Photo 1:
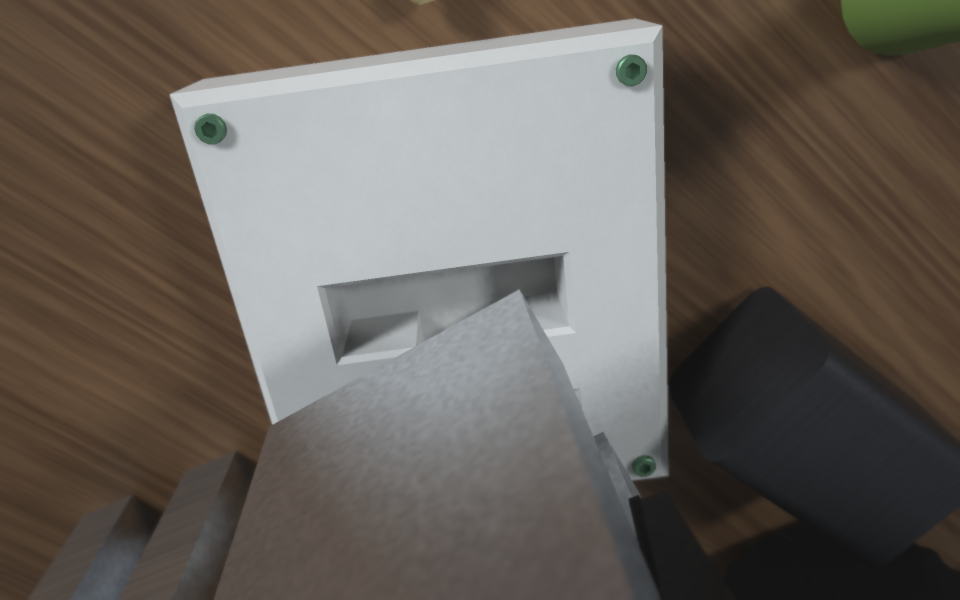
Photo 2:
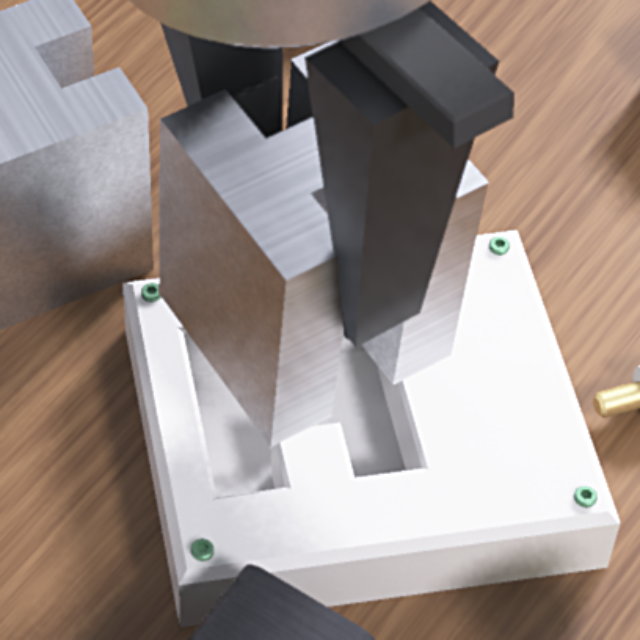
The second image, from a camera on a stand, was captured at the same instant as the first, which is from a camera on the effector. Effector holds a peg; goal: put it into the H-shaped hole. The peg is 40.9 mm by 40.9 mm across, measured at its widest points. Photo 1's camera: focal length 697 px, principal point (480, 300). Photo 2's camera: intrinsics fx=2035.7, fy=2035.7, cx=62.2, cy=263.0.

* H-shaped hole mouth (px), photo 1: (460, 377)
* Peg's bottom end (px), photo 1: (463, 460)
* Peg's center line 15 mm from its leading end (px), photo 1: (471, 530)
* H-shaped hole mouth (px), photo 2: (299, 396)
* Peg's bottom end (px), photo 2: (303, 324)
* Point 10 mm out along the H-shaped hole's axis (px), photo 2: (300, 367)
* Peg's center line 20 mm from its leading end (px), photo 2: (309, 262)
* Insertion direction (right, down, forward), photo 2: [0.06, 0.63, 0.77]
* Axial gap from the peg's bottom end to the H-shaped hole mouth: 24.0 mm
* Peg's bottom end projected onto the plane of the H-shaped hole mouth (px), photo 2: (299, 396)
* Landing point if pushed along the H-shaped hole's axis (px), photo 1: (460, 377)
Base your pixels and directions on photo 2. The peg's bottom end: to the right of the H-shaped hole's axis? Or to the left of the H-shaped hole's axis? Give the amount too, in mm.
0.0 mm
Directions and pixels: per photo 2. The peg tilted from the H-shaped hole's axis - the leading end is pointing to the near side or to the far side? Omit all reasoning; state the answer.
Far side
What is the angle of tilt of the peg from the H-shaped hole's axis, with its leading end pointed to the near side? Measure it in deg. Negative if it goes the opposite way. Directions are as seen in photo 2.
-3
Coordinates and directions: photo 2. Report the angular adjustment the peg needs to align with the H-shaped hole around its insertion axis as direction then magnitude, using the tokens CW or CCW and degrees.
CW 22
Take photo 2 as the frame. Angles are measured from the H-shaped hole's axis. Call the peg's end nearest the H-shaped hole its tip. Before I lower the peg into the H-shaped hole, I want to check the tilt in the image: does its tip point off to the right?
No
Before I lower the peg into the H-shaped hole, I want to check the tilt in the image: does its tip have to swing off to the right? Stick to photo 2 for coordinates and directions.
Yes
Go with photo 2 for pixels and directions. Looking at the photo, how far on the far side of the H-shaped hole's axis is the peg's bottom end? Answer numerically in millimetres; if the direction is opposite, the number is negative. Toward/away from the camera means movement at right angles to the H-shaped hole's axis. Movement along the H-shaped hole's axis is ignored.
0.1
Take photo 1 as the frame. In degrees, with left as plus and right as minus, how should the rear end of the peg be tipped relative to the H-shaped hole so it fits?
+3°
